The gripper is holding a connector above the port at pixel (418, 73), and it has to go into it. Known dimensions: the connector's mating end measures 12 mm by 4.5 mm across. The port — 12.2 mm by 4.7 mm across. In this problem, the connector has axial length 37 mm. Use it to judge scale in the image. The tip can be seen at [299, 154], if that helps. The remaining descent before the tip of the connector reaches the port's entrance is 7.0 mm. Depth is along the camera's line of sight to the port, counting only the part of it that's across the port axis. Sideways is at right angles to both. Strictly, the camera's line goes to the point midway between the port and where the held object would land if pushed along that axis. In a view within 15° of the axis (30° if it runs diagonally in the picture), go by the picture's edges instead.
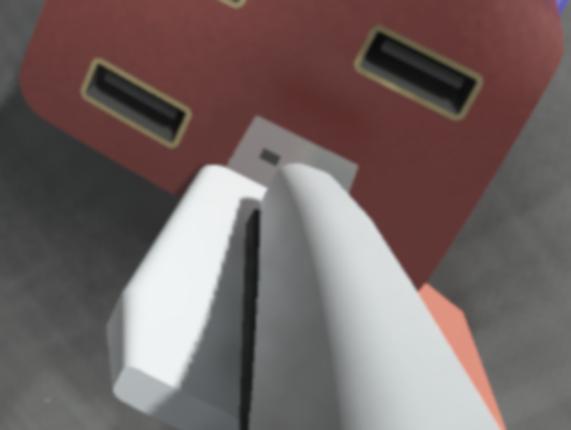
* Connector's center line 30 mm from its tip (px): [205, 349]
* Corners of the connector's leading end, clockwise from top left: [256, 113], [359, 164], [341, 194], [241, 144]
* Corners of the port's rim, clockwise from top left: [377, 29], [478, 80], [458, 116], [358, 66]
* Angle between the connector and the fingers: 16 degrees
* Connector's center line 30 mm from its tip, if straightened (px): [212, 306]
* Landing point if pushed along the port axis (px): [313, 129]

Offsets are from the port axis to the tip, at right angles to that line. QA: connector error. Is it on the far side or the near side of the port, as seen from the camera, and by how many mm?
Far side, 11 mm

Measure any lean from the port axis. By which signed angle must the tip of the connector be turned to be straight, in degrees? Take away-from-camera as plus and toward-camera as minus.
+9°

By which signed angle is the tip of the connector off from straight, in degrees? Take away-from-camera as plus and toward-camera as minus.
-9°

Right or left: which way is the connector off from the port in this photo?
It's off to the left.

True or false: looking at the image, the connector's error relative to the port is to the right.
False

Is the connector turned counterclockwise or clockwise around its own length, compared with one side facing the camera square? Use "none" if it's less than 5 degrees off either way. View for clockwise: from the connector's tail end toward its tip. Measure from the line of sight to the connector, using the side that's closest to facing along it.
none
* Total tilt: 9 degrees
